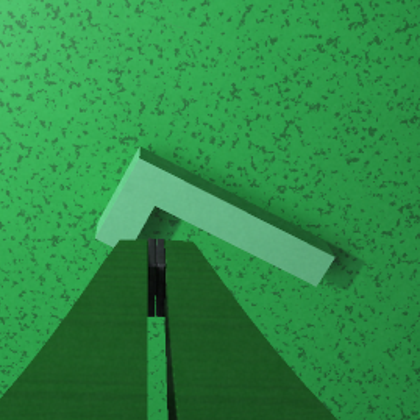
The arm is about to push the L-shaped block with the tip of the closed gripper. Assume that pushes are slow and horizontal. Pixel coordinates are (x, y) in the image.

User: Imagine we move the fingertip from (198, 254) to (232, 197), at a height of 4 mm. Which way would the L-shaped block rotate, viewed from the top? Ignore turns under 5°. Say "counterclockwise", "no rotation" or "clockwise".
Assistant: counterclockwise
